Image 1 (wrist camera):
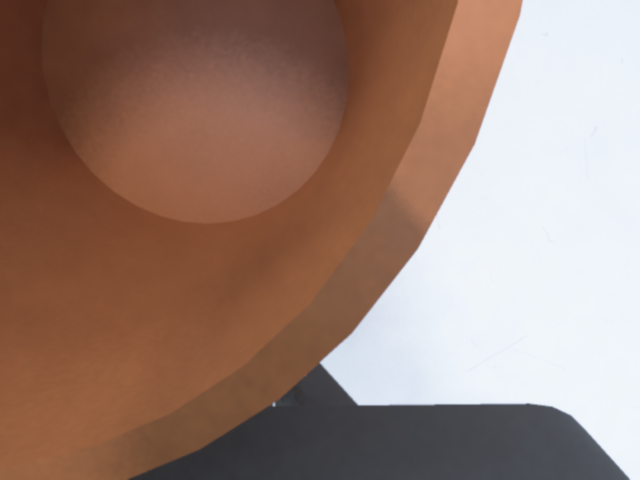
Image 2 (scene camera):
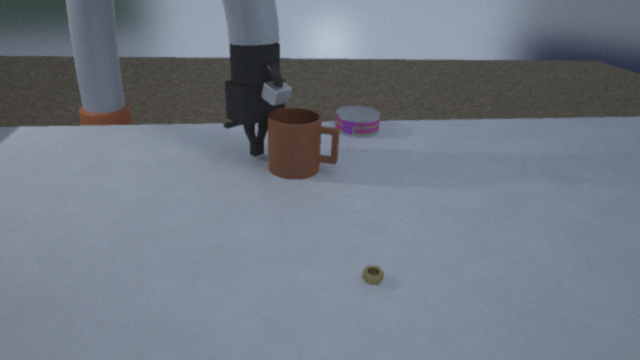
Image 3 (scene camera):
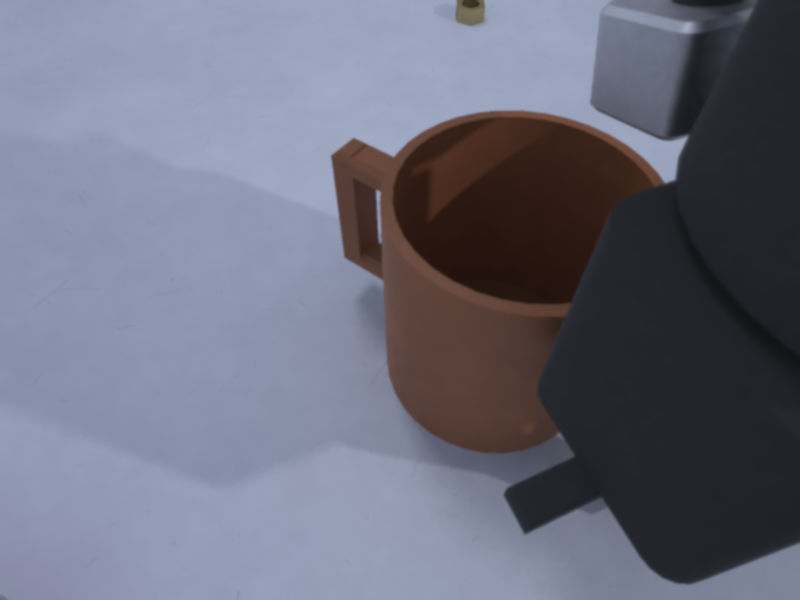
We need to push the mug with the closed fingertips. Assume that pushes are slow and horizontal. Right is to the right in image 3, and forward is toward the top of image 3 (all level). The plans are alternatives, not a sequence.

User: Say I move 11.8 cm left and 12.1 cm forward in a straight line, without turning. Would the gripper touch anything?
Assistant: Yes.

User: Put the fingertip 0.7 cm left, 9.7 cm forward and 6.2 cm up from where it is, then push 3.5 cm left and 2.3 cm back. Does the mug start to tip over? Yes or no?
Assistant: No

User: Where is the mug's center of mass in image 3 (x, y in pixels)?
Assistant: (484, 295)

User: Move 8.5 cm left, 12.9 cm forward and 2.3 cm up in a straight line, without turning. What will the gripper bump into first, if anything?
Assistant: The mug
